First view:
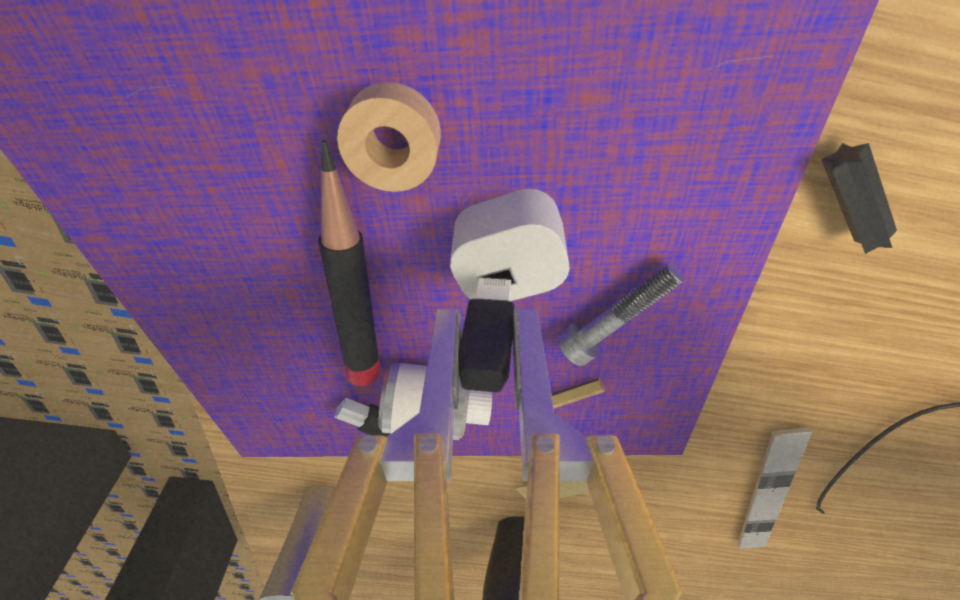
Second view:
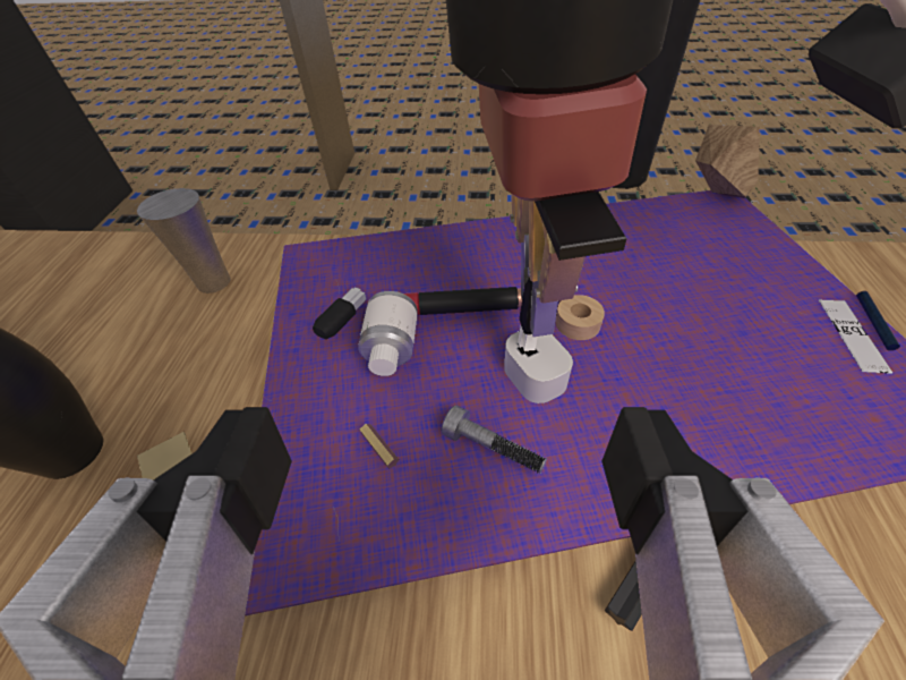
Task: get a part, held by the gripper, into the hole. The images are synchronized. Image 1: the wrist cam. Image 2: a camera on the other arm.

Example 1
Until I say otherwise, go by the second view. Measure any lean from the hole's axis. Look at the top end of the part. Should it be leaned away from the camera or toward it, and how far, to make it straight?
Toward the camera, 5 degrees
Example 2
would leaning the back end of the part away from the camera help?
no
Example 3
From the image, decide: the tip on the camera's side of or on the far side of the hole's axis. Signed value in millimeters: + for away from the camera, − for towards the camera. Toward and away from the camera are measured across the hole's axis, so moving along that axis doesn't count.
1
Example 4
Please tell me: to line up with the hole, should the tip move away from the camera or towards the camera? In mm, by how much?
1 mm towards
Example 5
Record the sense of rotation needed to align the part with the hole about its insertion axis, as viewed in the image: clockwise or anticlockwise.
anticlockwise
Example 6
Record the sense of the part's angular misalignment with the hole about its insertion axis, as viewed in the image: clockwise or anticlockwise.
clockwise
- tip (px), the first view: (495, 285)
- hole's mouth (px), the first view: (496, 280)
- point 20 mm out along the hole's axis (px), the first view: (496, 318)
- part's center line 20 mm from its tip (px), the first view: (490, 321)
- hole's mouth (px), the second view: (527, 347)
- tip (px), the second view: (527, 344)
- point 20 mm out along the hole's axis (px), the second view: (530, 325)
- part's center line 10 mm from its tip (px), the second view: (529, 332)
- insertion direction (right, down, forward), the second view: [0.03, 0.67, 0.74]
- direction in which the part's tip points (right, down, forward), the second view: [-0.03, 0.73, 0.69]
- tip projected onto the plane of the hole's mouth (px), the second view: (527, 347)
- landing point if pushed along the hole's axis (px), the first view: (495, 280)
